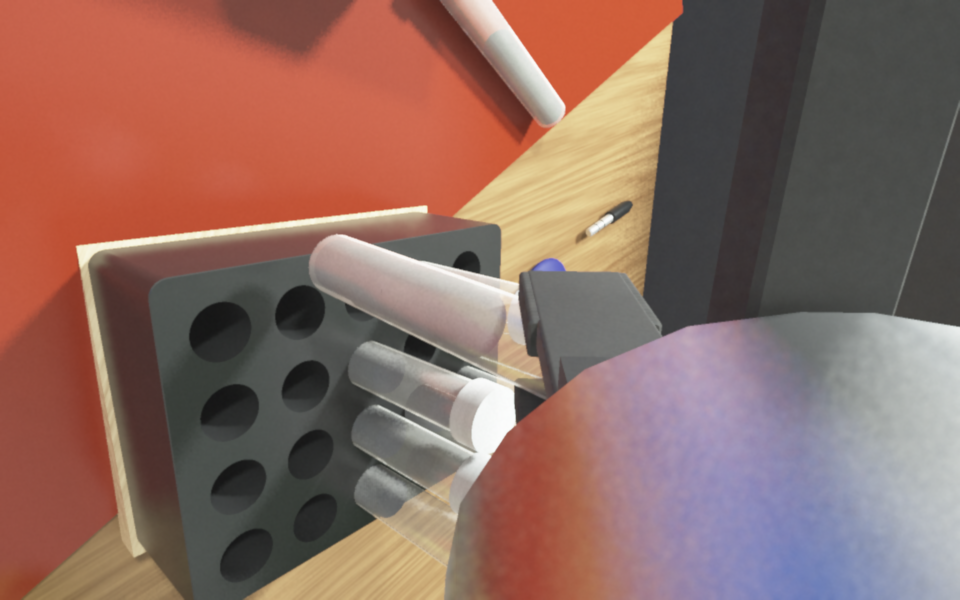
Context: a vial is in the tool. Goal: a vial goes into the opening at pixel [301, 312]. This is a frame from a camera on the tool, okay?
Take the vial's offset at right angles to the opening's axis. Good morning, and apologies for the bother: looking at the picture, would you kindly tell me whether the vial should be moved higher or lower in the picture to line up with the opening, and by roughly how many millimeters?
Lower, by 18.3 mm

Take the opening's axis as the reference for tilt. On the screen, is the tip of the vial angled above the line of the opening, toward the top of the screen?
Yes

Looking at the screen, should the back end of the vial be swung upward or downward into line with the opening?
upward

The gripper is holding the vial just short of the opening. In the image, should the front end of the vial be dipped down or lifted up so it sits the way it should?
down

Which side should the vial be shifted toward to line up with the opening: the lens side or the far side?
the far side

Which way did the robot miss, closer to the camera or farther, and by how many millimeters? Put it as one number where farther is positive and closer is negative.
-9.9 mm
